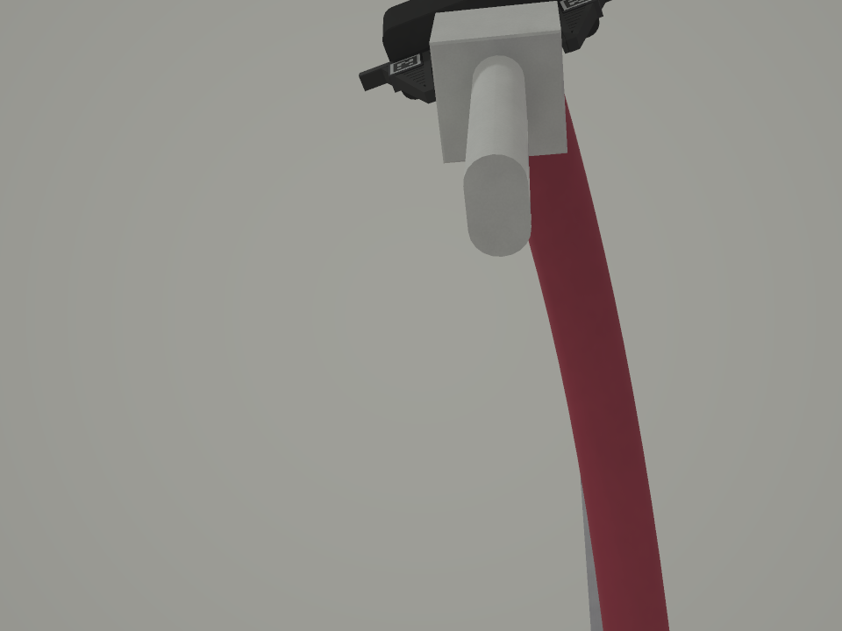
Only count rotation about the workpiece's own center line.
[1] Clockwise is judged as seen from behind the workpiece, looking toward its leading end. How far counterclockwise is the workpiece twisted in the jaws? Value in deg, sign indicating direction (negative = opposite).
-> 14

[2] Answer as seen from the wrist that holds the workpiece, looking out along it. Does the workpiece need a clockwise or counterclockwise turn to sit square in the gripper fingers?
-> Clockwise

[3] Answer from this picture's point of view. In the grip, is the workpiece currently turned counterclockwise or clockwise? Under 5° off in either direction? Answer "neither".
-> Clockwise

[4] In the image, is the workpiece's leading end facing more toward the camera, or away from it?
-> Toward

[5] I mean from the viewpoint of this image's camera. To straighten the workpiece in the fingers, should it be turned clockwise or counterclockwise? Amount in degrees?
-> 14° counterclockwise
